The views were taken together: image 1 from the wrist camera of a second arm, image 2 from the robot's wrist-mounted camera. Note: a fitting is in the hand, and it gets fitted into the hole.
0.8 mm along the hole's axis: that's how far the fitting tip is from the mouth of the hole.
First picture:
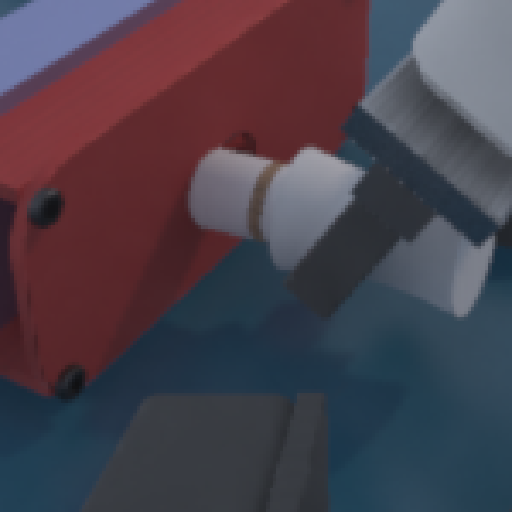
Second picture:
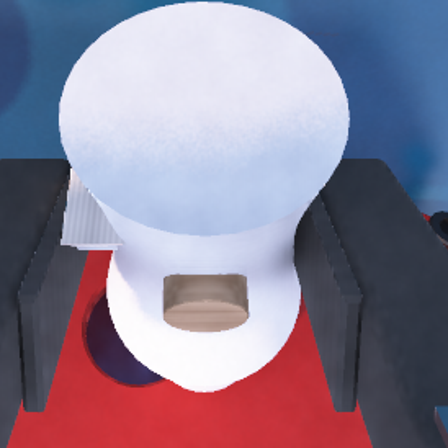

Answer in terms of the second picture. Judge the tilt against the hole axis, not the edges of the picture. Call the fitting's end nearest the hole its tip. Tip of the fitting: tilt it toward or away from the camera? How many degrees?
Toward, 4°
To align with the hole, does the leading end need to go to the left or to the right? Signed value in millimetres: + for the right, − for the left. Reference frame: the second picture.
-9.3
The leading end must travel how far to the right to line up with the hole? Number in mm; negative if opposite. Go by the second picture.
-9.3
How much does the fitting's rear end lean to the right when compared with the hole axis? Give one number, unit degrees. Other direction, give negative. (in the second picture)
-4
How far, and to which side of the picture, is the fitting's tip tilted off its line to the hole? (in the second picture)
4° to the right
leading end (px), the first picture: [209, 187]
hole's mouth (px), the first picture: [233, 171]
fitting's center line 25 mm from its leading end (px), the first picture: [326, 216]
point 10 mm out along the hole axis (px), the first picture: [275, 186]
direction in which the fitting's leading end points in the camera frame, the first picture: [-0.93, -0.21, 0.29]
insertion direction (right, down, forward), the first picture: [-0.90, -0.29, 0.33]
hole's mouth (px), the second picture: [140, 323]
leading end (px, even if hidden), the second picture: [203, 334]
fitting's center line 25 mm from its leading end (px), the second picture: [203, 258]
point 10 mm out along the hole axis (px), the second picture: [141, 292]
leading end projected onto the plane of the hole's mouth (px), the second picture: [203, 336]
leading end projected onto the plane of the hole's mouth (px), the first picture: [206, 185]
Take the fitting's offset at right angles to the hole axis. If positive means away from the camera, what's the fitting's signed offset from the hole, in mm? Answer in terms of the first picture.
-8.2 mm
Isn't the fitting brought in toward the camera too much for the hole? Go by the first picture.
Yes
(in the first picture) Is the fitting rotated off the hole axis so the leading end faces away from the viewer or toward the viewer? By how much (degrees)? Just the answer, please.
toward, 2 degrees
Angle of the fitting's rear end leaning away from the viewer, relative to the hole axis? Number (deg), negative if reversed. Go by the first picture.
2
